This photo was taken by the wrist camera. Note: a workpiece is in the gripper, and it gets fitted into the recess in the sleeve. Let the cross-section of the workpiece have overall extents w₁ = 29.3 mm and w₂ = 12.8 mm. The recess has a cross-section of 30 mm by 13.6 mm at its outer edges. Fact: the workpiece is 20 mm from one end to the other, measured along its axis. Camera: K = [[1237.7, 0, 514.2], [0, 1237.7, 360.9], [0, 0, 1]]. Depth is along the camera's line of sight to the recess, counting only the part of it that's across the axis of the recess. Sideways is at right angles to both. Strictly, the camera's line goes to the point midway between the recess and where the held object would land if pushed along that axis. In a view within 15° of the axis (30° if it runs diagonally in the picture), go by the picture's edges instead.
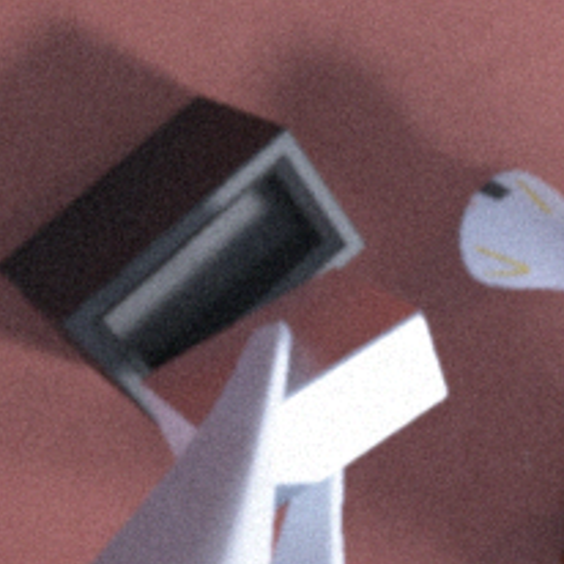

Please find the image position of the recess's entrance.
(226, 282)
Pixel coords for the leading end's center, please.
(255, 359)
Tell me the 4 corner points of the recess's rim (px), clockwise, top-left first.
(110, 324), (281, 171), (332, 244), (172, 392)
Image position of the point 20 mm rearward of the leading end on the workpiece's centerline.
(339, 417)
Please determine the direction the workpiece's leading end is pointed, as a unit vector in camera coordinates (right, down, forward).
[-0.64, -0.34, 0.69]
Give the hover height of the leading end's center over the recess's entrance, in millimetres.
11.1 mm
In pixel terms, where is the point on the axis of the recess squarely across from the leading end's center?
(266, 305)
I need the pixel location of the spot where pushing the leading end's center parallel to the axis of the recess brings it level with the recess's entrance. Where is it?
(216, 333)
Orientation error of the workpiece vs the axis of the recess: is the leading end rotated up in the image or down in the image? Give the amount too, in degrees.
0 degrees
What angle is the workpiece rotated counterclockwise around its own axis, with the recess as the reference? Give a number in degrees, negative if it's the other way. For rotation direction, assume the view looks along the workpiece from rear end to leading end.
-14
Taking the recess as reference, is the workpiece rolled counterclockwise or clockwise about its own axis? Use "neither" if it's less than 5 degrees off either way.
clockwise
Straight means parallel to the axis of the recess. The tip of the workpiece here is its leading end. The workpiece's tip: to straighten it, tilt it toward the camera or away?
Away, by 2°.
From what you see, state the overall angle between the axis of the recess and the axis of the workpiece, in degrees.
2 degrees
